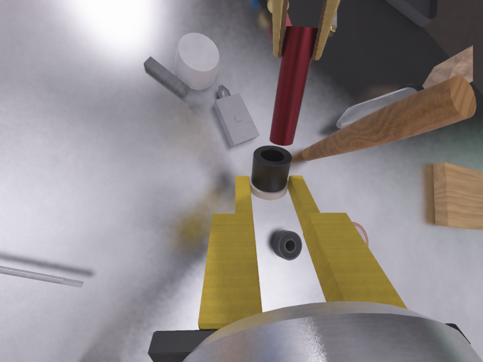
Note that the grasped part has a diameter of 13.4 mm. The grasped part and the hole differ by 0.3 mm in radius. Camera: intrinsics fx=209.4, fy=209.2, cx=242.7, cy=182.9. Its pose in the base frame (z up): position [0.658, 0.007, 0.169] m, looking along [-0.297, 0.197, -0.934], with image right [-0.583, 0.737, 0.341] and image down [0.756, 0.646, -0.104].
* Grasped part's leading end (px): [281, 140]
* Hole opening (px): [272, 154]
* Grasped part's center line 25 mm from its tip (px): [289, 93]
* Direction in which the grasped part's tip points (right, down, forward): [-0.06, 0.81, 0.59]
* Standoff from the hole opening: 11.1 mm
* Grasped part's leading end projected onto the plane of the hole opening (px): [278, 157]

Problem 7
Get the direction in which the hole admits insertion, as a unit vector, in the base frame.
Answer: [0.42, 0.59, -0.69]

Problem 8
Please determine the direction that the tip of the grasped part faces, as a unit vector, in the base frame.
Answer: [0.47, 0.59, -0.65]

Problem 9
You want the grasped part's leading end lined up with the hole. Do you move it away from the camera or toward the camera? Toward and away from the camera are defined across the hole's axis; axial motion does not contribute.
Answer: Away

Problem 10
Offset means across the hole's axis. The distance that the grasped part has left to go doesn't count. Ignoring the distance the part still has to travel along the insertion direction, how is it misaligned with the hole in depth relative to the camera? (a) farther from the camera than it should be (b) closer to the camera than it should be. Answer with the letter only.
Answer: b

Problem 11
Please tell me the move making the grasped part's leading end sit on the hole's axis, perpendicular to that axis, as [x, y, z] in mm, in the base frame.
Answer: [-0.2, -3.0, -2.7]

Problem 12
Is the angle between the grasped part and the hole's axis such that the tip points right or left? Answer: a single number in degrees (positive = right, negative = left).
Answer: -0.5

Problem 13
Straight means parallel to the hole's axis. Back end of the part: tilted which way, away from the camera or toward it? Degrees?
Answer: Away from the camera, 3.5°

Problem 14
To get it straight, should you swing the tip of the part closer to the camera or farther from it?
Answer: farther
